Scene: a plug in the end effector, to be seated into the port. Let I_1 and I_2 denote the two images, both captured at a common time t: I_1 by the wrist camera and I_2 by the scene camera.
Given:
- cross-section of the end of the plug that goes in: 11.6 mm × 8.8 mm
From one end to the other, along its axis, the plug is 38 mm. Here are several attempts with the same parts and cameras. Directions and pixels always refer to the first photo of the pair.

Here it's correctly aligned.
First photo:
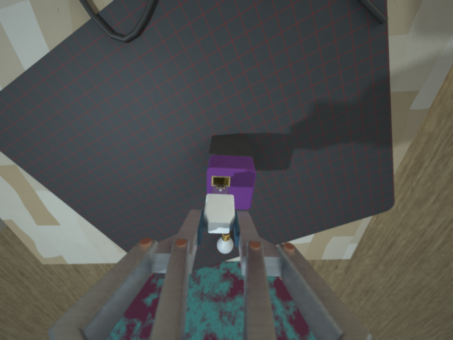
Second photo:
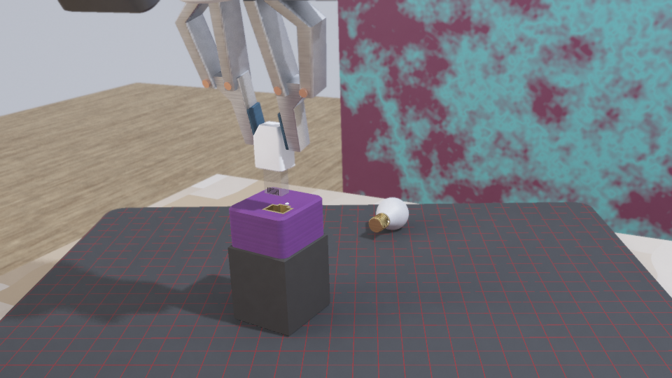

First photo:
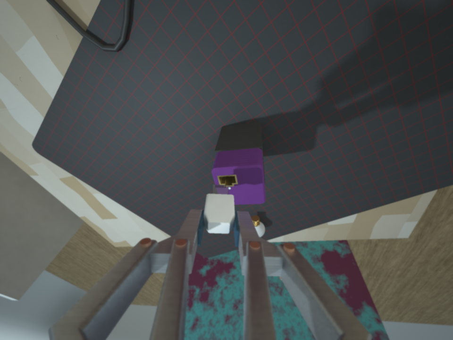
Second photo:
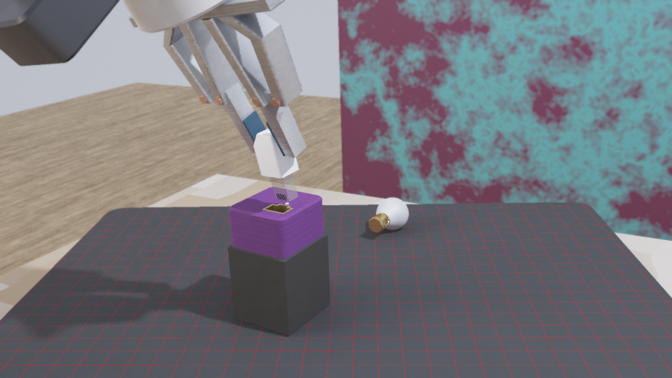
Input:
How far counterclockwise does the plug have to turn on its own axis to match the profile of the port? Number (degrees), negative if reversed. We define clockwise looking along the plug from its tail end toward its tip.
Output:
13.0
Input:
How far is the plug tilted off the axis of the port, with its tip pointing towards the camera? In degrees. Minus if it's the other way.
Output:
-9.6
